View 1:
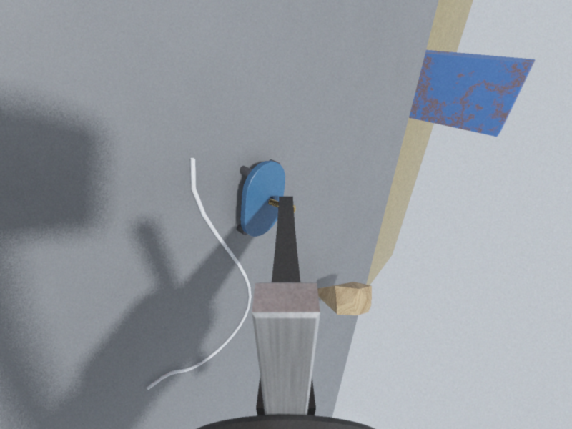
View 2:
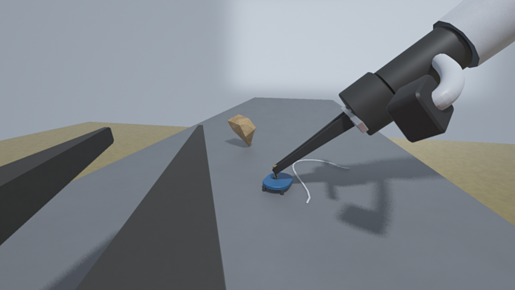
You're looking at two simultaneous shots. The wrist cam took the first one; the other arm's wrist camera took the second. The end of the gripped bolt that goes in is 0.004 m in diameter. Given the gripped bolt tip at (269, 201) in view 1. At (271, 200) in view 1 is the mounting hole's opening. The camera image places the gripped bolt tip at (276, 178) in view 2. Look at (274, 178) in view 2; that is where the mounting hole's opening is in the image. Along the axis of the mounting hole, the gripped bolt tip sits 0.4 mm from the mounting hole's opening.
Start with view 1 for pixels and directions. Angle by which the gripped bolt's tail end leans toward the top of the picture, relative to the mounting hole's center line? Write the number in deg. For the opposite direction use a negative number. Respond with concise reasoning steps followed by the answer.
Tip at (269, 201)
10 mm back along its center line: (283, 206)
If it were straight, that would be at (281, 207)
The difference has a component of 1.8 px toward the top of the picture
At about 1.62 px/mm, that's 1.8 / 1.62 = 1.1 mm
Its tail end leans asin(1.1 / 10) = 6° that way, so its tip points toward the bottom of the picture
Final answer: 6
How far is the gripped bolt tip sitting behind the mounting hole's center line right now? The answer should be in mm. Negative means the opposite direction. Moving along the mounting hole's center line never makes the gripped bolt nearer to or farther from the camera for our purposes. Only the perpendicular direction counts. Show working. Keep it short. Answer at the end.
View 1: tip at (269, 201), mounting hole at (271, 200)
View 2: tip at (276, 178), mounting hole at (274, 178)
Let g be the gap along the axis, d the offset away from view 1's camera, and s the offset downward in view 1
s ≈ 1.1 mm
In view 1 it looks -0.9 mm out along the axis: 0.82 g + 0.57 d = -0.9
In view 2 it looks 2.2 mm across the axis (right is positive): -0.63 d + 0.78 s = 2.2
Solving: g = 0.4 mm, d = -2.1 mm
Final answer: -2.1
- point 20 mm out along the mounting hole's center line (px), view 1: (296, 212)
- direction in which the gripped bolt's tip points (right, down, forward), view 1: [-0.85, -0.32, 0.42]
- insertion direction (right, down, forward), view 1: [-0.76, -0.40, 0.52]
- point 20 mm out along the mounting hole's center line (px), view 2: (275, 163)
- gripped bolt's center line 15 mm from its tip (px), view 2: (275, 167)
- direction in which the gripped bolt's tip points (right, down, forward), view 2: [0.13, 0.96, 0.23]
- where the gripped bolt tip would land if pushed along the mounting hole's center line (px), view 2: (276, 178)
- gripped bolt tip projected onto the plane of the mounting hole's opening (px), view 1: (269, 201)
